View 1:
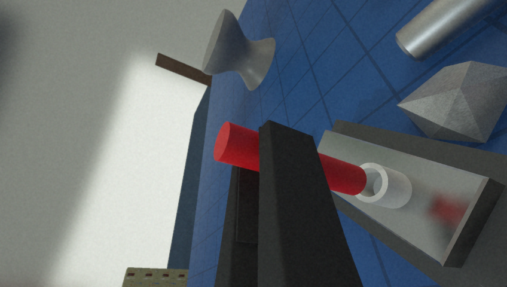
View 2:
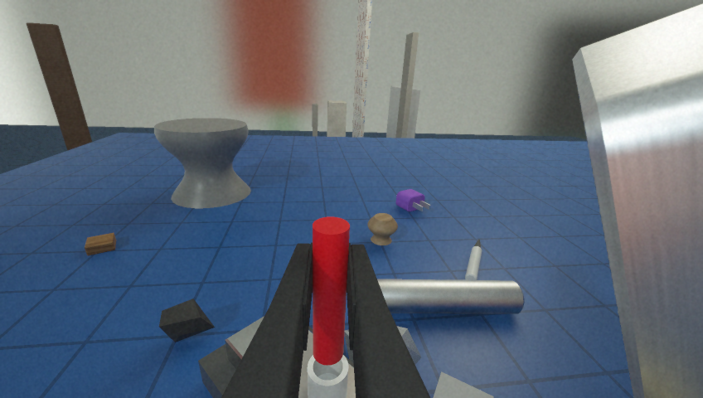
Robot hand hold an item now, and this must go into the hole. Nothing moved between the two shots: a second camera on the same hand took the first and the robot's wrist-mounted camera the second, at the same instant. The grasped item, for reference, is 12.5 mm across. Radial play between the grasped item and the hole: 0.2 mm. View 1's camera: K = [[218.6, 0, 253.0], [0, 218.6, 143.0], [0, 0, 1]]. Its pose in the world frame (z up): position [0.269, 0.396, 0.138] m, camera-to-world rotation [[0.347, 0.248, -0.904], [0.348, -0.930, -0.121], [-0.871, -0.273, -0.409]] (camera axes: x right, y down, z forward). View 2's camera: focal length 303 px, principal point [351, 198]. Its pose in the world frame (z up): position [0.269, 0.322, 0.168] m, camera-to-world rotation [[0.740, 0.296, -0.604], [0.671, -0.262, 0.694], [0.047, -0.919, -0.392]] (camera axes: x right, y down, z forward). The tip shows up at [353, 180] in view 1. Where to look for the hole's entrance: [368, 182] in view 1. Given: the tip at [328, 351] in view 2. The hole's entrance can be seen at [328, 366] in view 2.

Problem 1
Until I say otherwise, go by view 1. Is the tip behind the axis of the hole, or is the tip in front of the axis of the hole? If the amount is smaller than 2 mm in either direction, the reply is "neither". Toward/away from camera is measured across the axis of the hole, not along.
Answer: neither
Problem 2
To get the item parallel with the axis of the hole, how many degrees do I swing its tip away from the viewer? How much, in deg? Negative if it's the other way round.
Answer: 0
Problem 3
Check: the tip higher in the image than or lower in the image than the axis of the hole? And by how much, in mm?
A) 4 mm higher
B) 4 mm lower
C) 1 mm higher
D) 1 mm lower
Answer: D
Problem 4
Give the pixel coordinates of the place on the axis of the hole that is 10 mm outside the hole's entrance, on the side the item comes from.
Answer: [352, 177]
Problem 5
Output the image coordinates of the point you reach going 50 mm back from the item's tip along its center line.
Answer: [246, 148]
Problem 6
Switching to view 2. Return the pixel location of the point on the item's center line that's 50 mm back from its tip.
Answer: [330, 247]
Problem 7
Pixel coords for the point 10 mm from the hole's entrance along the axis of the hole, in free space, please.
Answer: [328, 349]
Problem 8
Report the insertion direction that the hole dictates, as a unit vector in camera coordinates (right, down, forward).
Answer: [-0.05, 0.92, 0.39]
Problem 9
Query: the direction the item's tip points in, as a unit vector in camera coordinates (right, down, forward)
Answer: [-0.05, 0.92, 0.39]
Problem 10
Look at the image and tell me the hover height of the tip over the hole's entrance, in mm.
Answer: 10 mm
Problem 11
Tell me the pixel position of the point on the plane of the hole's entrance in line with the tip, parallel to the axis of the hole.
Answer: [327, 369]
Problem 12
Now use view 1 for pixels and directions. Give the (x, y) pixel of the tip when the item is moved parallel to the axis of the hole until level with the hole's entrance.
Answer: [368, 185]
